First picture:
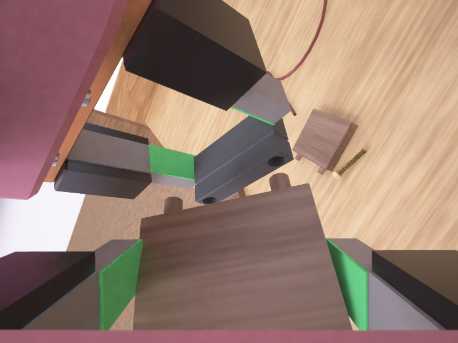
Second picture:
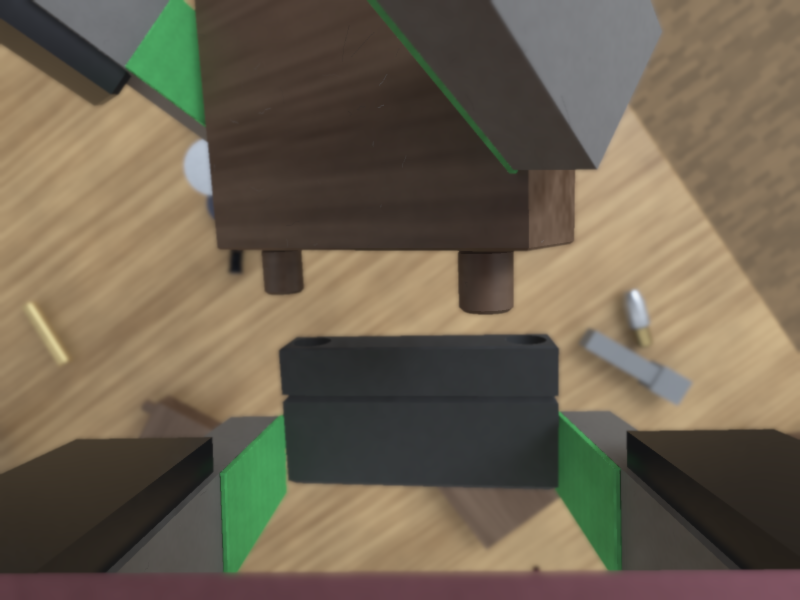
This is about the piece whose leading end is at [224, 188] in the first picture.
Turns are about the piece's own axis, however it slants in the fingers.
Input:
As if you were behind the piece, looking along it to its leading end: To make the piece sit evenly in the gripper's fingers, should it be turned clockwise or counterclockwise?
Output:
clockwise

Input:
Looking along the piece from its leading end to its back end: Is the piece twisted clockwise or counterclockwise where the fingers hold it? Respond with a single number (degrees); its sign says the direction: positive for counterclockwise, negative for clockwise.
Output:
-14

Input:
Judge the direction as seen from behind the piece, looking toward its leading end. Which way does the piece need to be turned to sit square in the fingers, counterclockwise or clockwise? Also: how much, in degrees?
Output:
14° clockwise
